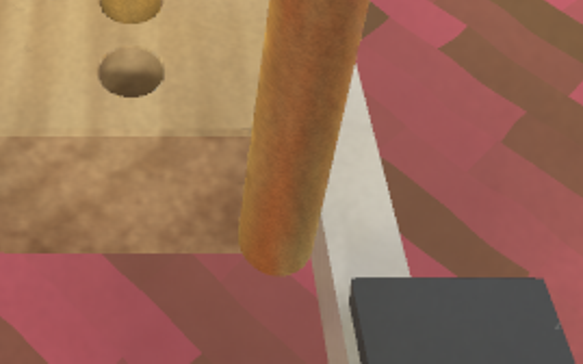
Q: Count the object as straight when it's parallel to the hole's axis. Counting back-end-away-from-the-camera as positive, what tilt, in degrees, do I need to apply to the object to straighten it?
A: 10.8 degrees

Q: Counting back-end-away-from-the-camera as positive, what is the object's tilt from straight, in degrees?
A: -10.8 degrees

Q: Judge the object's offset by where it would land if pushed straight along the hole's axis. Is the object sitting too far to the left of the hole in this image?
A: No

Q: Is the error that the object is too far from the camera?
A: No
